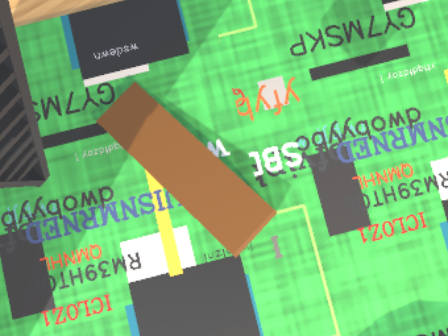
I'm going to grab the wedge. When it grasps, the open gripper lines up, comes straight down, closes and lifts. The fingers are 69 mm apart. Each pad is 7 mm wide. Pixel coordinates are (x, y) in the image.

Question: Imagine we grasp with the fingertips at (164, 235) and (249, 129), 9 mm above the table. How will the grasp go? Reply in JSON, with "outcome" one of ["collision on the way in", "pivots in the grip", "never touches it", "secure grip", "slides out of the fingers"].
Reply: {"outcome": "secure grip"}
